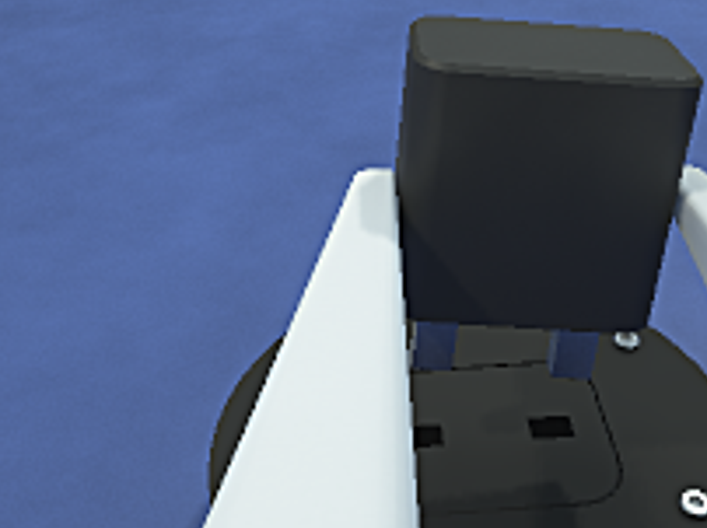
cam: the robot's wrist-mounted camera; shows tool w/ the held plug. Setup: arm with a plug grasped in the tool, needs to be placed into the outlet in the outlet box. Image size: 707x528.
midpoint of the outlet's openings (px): (486, 431)
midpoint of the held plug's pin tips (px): (499, 368)
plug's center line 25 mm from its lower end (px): (520, 232)
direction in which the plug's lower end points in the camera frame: [-0.08, 0.93, 0.37]
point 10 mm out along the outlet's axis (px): (484, 385)
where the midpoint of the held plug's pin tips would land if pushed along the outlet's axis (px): (500, 447)
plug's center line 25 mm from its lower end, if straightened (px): (496, 234)
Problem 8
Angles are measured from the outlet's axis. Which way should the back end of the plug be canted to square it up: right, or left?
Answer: It should be canted left.
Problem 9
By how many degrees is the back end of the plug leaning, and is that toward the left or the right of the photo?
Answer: 8°, toward the right.
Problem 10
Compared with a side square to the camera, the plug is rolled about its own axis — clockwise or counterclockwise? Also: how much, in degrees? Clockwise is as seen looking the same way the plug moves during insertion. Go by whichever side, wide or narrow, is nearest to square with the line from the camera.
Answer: 13° counterclockwise
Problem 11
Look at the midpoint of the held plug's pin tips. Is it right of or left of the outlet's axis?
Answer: right
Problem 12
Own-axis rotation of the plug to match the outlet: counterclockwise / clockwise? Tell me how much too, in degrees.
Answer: 1° counterclockwise
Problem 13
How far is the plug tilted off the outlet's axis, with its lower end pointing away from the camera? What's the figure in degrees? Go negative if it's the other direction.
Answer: -2
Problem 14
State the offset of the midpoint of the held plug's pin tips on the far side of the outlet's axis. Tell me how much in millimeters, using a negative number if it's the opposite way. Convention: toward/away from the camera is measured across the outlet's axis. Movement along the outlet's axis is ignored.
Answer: -3.6
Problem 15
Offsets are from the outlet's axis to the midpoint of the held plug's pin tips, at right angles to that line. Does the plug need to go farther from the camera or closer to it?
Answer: Farther from the camera, by 3.6 mm.
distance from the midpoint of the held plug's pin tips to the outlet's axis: 4.3 mm
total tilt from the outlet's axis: 9°
